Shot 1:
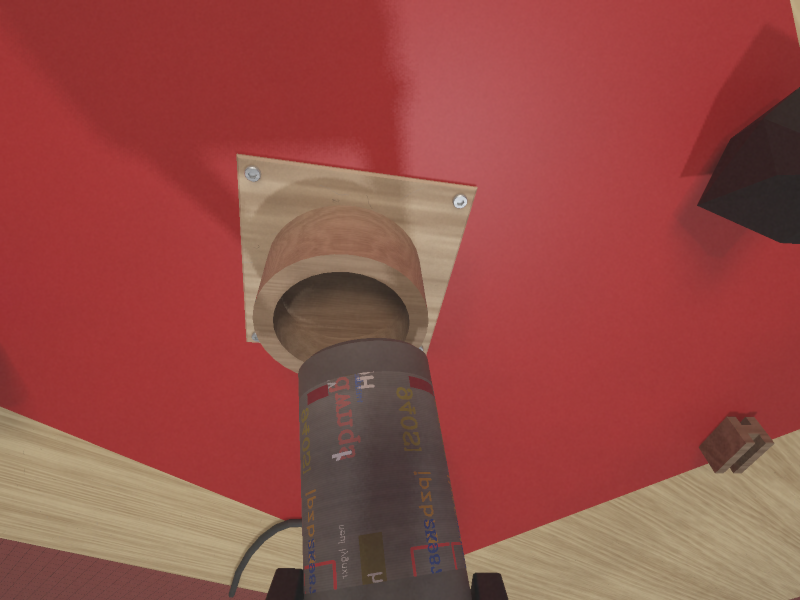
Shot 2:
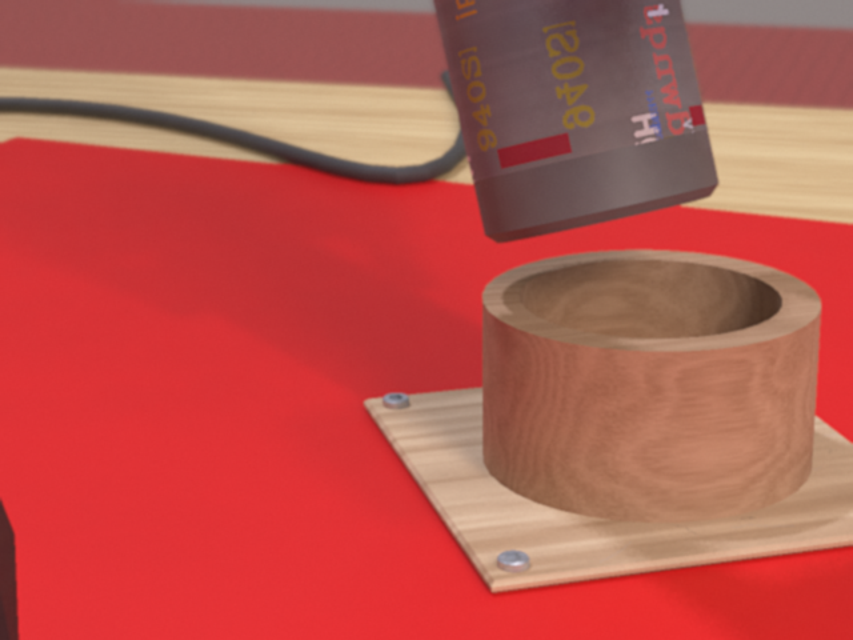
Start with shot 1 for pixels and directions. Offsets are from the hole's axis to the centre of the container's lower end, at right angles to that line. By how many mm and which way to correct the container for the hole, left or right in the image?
7.8 mm left

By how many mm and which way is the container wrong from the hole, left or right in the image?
7.8 mm right

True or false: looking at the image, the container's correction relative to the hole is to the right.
False

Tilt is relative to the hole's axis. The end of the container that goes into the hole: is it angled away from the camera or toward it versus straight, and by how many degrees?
Toward the camera, 18°

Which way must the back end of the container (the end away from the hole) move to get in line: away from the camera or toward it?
Toward it

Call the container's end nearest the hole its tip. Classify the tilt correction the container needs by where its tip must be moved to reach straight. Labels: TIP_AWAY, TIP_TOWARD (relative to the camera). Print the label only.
TIP_AWAY

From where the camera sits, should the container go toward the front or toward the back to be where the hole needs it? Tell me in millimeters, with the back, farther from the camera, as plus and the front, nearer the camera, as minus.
-4.4 mm

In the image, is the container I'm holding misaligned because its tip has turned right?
No

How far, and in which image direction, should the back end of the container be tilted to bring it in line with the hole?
6° to the left
